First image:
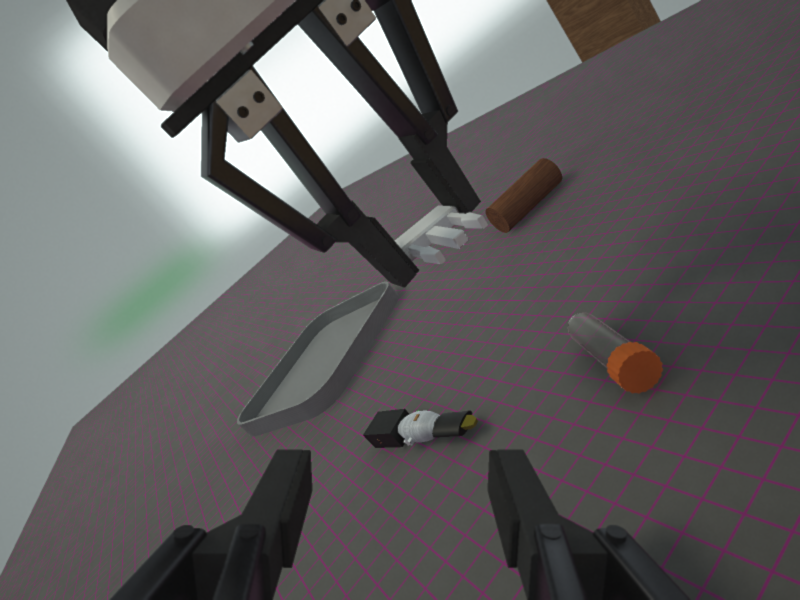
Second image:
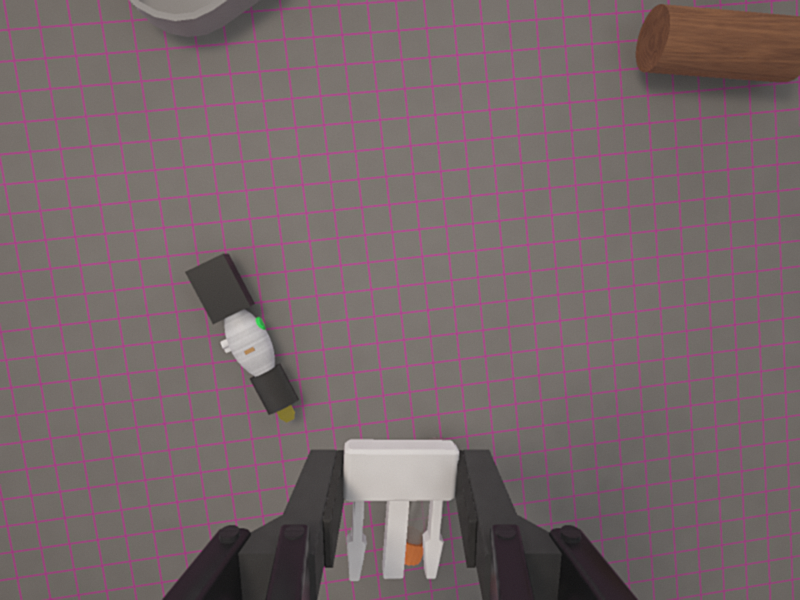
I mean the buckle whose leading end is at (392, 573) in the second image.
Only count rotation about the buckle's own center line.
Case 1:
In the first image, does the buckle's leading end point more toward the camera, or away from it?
toward
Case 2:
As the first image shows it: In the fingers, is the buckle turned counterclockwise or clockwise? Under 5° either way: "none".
clockwise
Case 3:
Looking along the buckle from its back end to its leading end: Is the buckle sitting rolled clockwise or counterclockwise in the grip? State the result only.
counterclockwise
